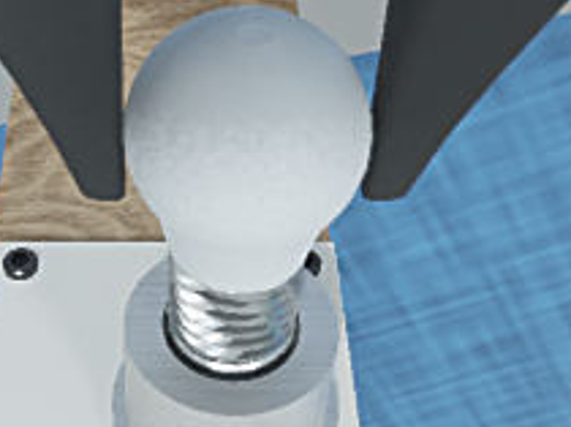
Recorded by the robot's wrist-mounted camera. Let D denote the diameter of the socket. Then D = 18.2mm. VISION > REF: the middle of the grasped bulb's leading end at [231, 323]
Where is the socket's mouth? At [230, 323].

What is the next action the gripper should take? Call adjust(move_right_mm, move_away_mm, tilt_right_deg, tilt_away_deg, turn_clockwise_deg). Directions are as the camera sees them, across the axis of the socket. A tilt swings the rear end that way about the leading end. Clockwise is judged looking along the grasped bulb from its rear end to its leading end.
adjust(0.0, 0.0, 0, 0, 0)
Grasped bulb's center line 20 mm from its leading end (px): [239, 220]
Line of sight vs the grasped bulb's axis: 37 deg
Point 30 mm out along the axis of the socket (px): [243, 162]
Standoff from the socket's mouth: 0.2 mm
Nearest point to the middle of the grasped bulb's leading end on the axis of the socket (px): [231, 322]
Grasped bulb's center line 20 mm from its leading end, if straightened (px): [238, 220]
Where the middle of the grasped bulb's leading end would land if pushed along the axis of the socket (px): [230, 323]
